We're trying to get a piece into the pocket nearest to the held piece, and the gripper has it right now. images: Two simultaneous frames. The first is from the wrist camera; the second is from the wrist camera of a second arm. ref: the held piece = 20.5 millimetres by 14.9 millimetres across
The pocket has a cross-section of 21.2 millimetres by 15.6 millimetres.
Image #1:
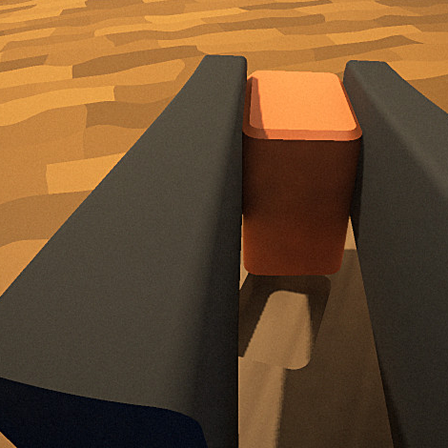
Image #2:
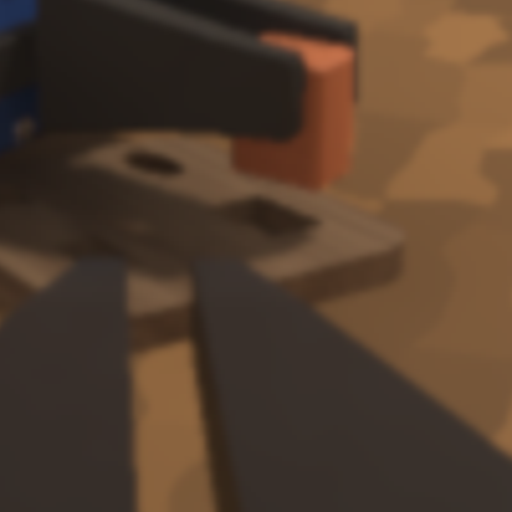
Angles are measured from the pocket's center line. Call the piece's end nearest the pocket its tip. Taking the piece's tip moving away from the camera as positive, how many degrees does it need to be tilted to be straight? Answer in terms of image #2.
-3°

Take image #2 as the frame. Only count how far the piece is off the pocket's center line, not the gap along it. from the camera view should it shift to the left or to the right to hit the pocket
to the left

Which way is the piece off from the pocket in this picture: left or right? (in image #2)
right

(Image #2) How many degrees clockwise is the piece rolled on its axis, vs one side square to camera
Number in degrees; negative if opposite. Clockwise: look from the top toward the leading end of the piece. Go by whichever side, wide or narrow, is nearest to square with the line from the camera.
31

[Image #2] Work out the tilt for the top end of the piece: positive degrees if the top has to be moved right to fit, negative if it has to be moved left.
+2°

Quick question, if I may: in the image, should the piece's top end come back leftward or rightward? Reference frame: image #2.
It should come back 2° rightward.

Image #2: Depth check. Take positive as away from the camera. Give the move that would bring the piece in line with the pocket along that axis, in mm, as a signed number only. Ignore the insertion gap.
+6.3

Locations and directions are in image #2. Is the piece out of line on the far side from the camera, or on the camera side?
On the camera side, 6.3 mm.

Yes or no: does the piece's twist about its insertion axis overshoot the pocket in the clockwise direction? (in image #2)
No
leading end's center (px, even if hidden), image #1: (289, 233)
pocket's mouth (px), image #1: (276, 312)
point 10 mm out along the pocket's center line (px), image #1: (274, 274)
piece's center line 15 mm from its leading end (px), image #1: (294, 159)
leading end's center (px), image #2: (291, 171)
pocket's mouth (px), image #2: (264, 215)
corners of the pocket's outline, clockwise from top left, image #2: (202, 207), (261, 193), (328, 223), (267, 238)
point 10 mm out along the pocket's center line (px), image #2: (266, 168)
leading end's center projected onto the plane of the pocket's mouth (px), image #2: (289, 227)
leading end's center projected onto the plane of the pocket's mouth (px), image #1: (290, 279)

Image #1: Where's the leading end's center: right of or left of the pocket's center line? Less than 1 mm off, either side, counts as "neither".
right

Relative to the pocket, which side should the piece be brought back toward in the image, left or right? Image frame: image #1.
Left
